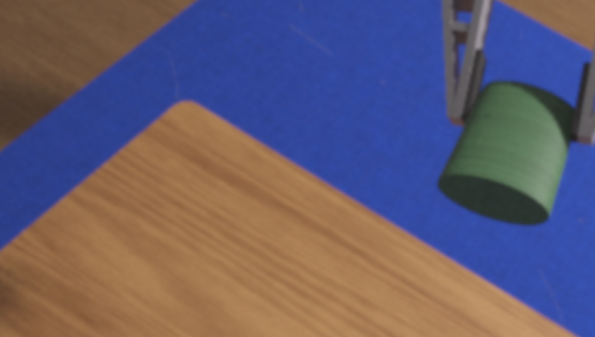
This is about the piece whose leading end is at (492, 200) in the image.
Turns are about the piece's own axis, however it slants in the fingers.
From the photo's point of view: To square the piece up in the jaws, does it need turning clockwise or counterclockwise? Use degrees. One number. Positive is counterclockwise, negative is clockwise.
12
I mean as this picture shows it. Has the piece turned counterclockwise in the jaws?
no
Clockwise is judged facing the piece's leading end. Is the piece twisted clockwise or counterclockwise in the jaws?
clockwise
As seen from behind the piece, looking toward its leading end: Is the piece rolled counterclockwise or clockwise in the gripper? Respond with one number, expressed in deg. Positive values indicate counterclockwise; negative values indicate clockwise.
12
